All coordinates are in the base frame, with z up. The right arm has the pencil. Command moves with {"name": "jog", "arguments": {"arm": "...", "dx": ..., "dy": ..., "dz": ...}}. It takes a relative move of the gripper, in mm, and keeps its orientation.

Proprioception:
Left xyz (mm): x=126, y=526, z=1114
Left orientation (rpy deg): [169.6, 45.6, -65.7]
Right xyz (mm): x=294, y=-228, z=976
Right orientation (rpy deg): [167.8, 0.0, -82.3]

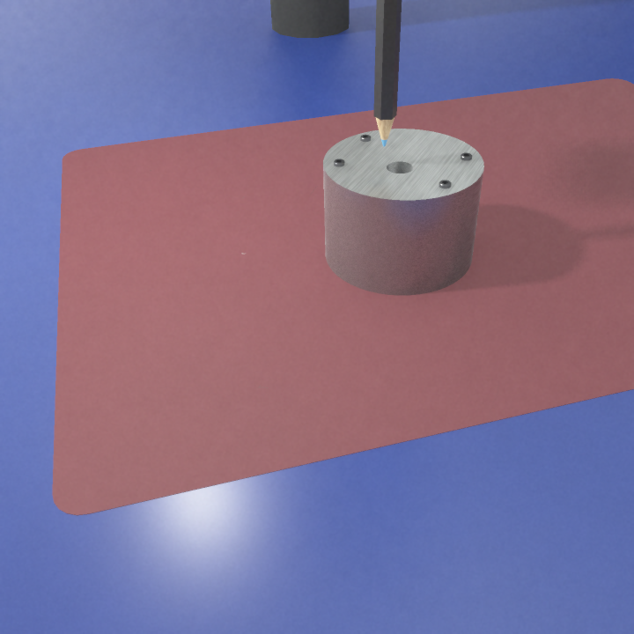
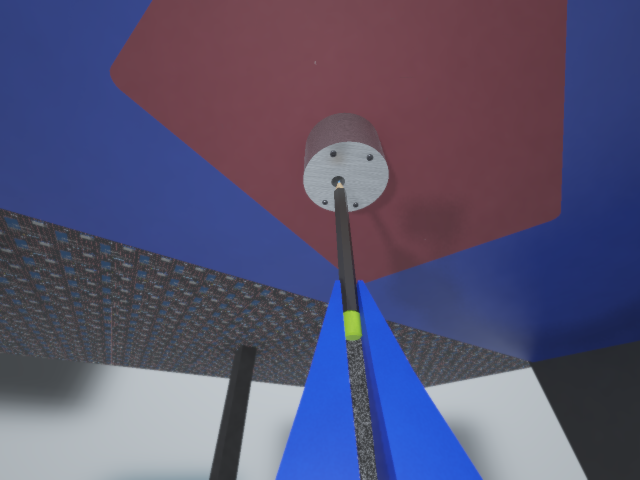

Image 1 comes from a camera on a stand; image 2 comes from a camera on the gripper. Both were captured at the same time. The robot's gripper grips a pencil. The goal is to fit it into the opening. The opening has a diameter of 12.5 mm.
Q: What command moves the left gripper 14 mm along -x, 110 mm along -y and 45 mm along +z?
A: {"name": "jog", "arguments": {"arm": "left", "dx": -14, "dy": -110, "dz": 45}}
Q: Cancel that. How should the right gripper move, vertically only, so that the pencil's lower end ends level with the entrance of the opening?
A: {"name": "jog", "arguments": {"arm": "right", "dx": 0, "dy": 0, "dz": -10}}
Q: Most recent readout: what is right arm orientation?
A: [167.8, 0.0, -82.3]
